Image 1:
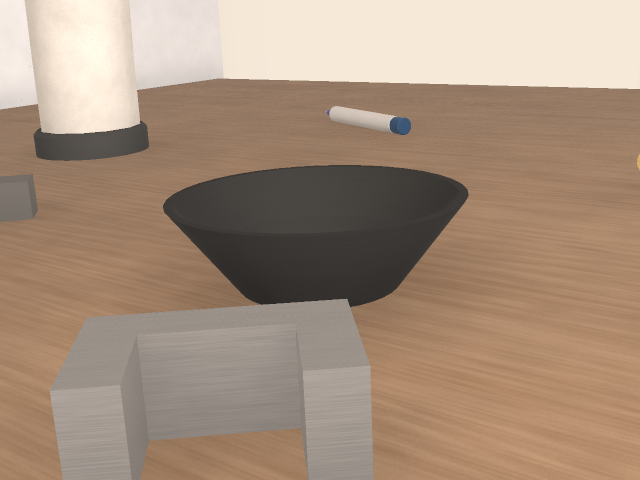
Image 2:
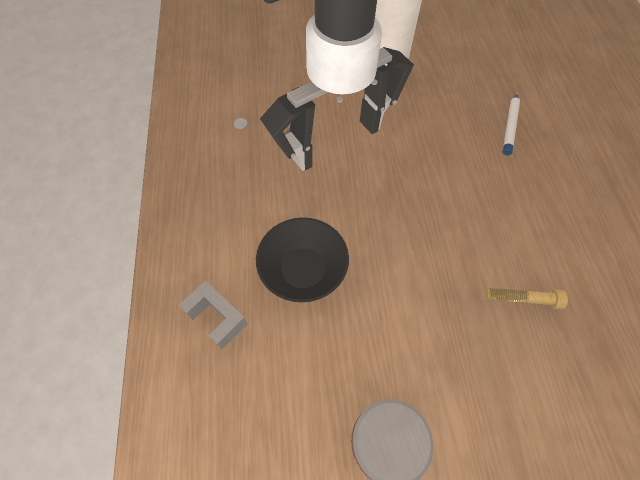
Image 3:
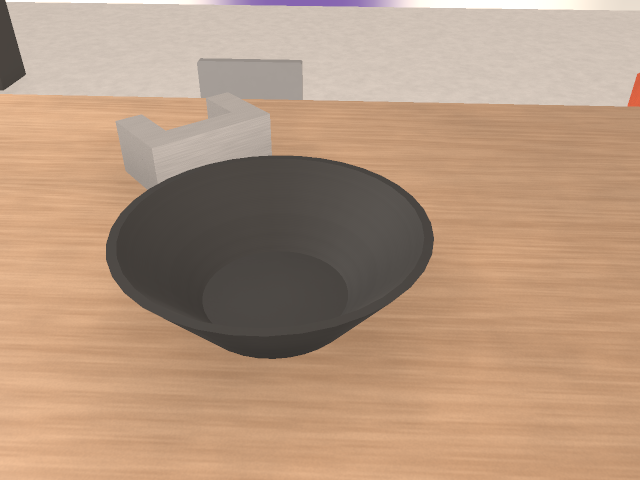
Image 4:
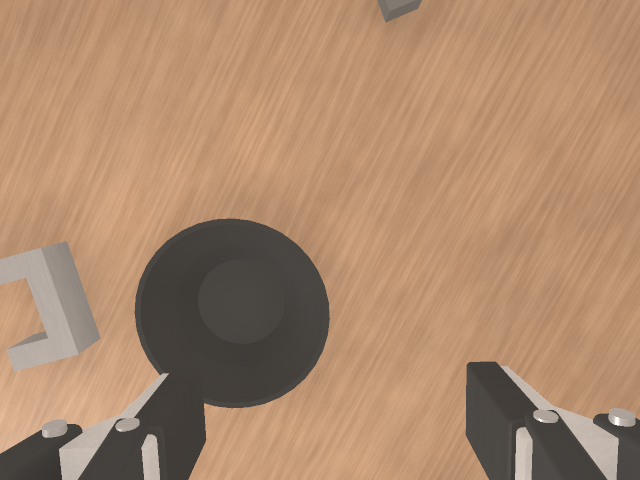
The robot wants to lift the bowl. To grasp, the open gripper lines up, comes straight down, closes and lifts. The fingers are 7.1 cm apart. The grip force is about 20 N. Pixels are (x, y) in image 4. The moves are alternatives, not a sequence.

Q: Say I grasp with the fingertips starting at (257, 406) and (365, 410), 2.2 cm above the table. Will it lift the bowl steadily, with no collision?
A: No

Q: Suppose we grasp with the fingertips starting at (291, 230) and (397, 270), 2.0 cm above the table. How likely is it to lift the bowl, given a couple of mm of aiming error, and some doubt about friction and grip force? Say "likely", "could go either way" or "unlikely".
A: unlikely
